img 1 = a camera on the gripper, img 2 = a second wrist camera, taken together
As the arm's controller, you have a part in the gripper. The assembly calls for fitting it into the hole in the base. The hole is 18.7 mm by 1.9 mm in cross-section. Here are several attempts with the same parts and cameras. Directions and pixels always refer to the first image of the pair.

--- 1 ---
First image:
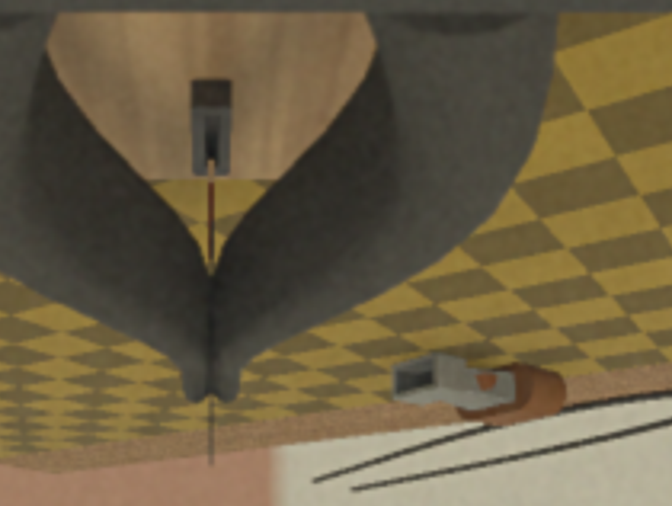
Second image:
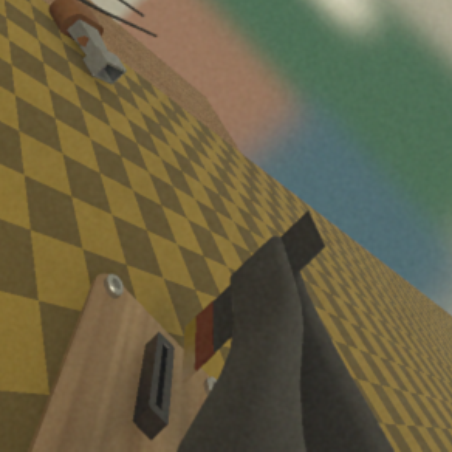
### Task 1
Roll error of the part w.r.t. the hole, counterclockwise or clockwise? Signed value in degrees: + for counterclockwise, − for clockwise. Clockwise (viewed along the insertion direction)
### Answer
0
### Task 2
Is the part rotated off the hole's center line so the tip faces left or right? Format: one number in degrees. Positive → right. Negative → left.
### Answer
0
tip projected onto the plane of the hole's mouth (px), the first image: [211, 144]

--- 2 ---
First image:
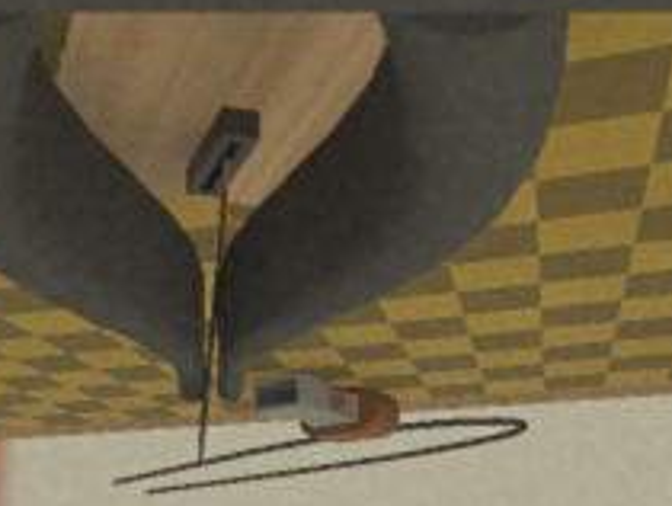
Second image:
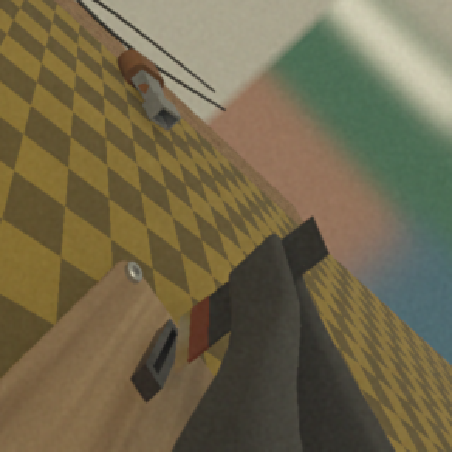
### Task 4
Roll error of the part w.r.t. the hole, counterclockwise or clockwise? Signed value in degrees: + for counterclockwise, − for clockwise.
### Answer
16
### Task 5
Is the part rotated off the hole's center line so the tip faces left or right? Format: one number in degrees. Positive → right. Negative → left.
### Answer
5
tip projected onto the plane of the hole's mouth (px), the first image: [226, 158]

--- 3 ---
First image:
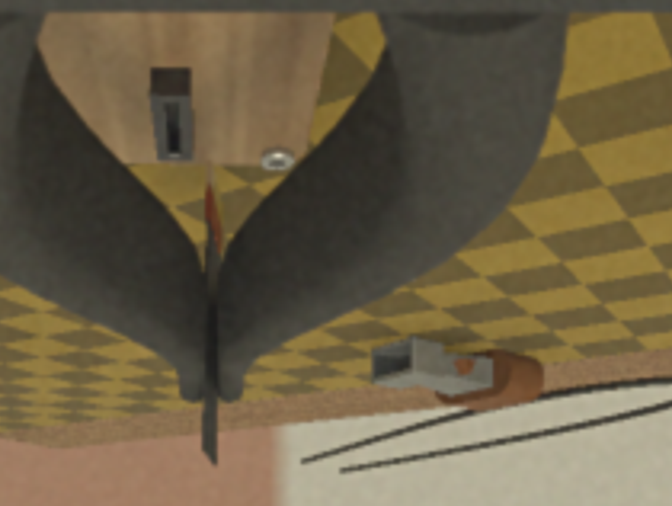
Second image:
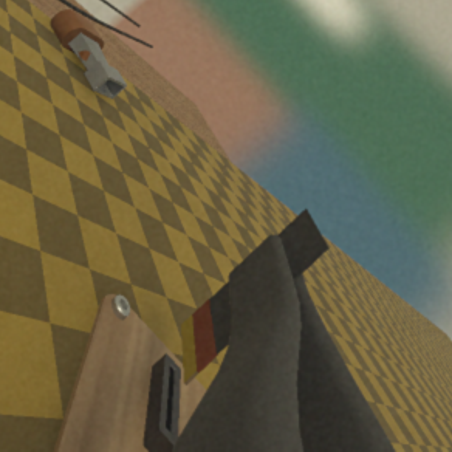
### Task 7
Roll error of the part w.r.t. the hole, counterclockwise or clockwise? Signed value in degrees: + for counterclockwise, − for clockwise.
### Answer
6
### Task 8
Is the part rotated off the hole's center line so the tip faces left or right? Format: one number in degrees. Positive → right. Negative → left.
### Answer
0
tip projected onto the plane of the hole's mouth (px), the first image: [215, 124]

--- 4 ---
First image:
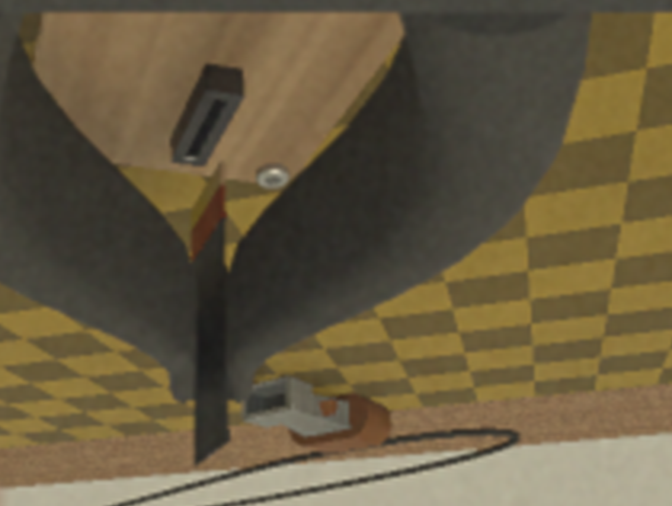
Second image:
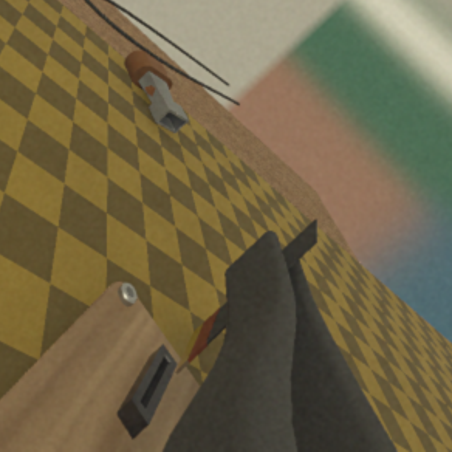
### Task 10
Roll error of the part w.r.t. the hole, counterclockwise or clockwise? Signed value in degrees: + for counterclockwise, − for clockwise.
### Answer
0
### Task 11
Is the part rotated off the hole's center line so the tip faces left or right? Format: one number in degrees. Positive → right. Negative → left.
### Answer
0
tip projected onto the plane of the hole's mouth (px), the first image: [206, 131]
